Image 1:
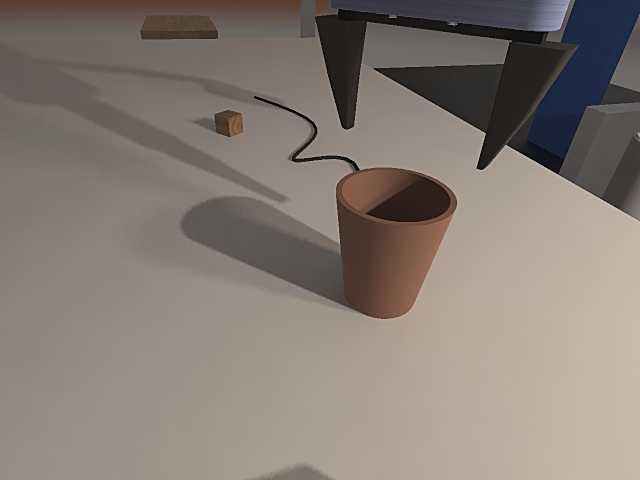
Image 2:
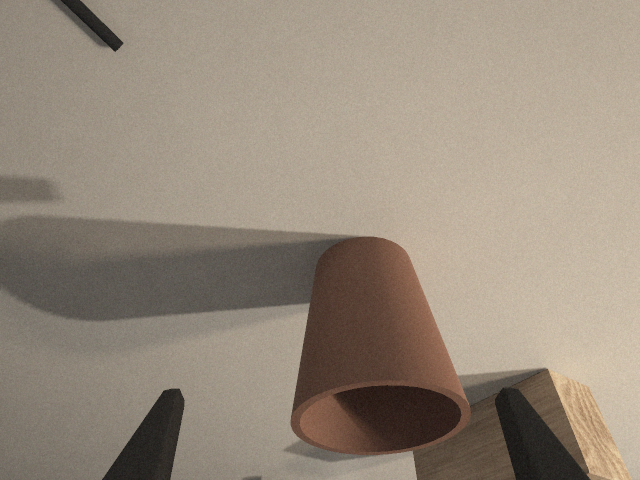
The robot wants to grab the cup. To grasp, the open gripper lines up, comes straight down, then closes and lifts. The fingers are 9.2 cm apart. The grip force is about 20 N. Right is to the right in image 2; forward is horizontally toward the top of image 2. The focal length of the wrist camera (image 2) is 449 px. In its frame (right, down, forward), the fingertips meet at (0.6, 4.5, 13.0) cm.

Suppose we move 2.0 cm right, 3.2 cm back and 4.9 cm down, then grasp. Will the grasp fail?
No

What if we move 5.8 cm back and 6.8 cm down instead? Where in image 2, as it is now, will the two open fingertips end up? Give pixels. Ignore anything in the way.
(236, 316) and (424, 316)

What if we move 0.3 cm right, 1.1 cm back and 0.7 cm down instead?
(203, 389) and (491, 388)

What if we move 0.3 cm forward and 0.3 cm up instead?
(177, 401) and (504, 400)
